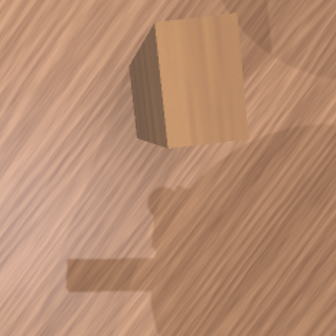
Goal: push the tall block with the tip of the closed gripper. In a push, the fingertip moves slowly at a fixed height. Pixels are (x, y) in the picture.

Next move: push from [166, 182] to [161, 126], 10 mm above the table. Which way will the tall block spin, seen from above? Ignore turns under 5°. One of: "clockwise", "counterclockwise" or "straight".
straight
